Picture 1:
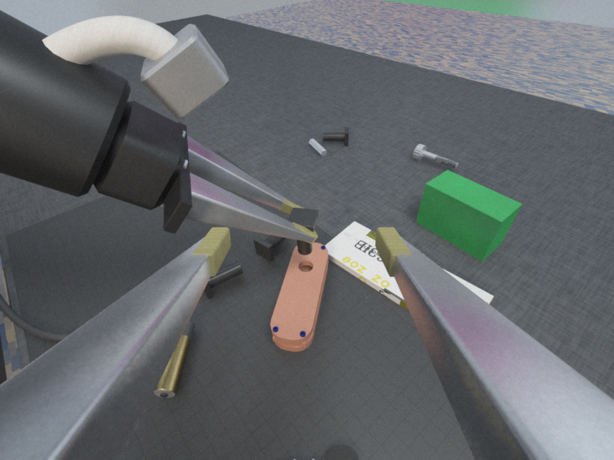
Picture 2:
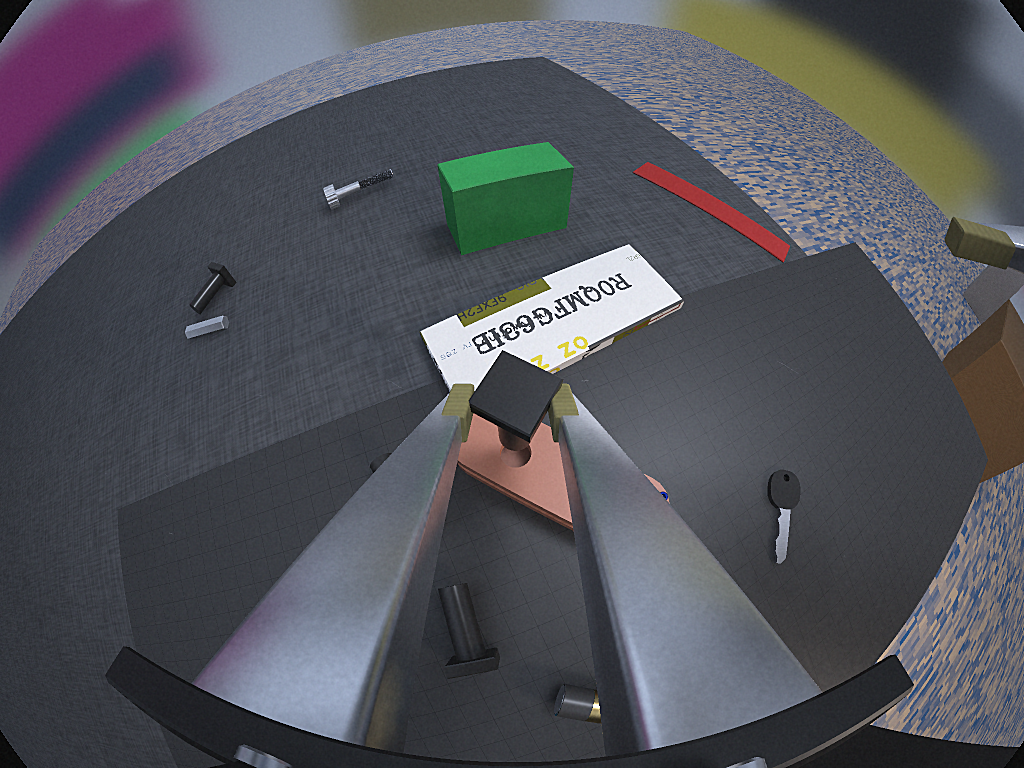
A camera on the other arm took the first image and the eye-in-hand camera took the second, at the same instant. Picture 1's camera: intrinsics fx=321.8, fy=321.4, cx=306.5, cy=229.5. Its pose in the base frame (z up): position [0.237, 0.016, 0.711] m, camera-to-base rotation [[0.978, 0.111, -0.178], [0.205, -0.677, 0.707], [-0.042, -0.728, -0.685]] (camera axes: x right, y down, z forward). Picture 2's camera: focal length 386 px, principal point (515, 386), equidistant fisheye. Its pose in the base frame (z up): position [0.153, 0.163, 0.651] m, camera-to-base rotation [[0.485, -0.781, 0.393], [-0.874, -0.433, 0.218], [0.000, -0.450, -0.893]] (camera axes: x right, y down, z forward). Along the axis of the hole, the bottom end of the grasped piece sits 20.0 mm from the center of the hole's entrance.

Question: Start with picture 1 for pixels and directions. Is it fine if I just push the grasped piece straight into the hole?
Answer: Yes. It's lined up and straight, so push it straight in.
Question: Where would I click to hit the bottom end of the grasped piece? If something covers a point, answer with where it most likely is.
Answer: (305, 249)
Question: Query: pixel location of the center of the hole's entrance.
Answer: (305, 266)
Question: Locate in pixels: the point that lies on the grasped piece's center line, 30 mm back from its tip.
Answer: (303, 221)
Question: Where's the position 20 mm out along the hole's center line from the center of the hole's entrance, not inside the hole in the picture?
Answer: (304, 249)
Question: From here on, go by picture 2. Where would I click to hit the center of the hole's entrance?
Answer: (515, 452)
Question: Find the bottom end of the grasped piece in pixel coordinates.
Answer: (515, 434)
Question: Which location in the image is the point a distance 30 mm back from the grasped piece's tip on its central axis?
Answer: (515, 398)
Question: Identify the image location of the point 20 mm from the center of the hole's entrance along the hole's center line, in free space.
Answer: (515, 435)
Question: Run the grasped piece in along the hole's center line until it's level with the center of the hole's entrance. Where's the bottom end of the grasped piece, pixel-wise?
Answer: (515, 451)
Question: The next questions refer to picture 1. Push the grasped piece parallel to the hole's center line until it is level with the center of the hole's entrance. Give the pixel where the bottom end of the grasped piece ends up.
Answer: (306, 266)
